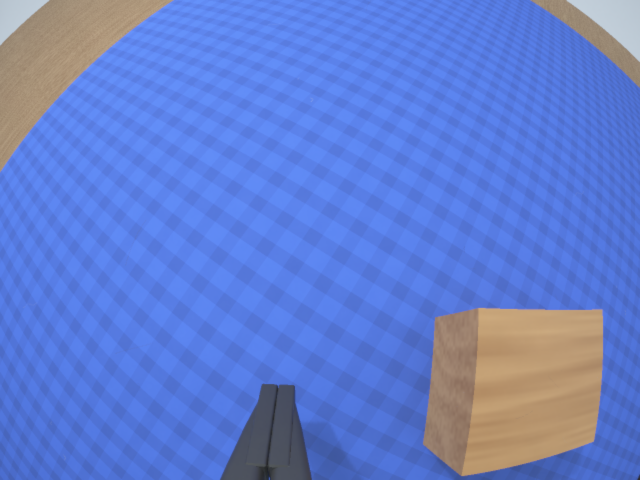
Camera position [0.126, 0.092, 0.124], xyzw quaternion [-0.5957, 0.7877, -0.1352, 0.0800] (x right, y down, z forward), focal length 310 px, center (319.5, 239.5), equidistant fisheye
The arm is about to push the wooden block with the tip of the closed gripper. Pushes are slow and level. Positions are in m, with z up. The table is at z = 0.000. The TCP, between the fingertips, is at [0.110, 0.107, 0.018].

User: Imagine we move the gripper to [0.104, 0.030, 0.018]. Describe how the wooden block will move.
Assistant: It slides, and turns clockwise by about 10° (seen from above).

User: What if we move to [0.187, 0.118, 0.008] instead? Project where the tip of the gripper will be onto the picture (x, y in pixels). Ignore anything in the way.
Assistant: [211, 206]

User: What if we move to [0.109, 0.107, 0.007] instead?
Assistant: [282, 390]

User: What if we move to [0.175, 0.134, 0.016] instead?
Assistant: [172, 236]

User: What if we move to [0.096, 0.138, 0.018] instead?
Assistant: [207, 445]

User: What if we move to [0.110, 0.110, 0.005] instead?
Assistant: [273, 387]
